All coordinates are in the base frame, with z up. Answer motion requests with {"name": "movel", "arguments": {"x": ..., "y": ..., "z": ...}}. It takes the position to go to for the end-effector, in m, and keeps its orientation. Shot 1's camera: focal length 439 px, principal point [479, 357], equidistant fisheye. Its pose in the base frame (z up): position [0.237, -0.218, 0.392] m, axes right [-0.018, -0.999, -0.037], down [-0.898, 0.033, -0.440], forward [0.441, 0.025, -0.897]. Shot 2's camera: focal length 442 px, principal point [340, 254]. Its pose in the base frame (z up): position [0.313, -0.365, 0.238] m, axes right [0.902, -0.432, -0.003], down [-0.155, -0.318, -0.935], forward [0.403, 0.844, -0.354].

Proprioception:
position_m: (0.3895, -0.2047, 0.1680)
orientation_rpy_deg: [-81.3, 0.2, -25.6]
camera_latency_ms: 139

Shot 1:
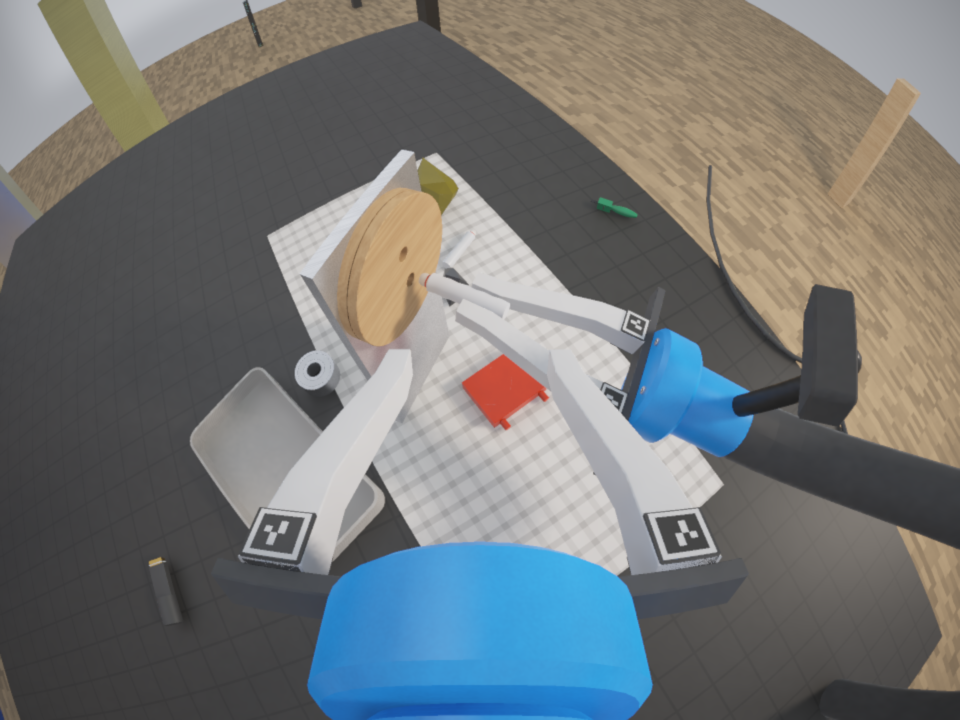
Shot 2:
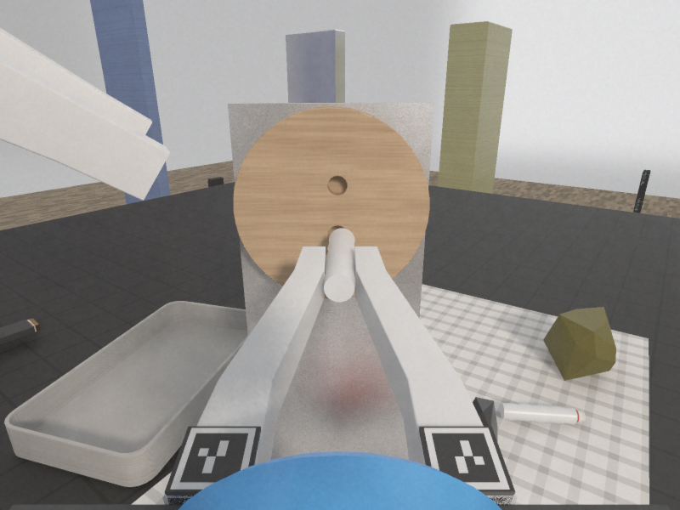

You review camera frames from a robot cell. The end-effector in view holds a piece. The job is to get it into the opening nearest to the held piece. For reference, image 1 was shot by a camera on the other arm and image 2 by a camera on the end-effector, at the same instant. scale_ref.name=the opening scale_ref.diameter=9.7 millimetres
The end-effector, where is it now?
(0.3895, -0.2047, 0.1680)
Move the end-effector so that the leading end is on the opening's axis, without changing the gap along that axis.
{"name": "movel", "arguments": {"x": 0.3874, "y": -0.2037, "z": 0.1659}}
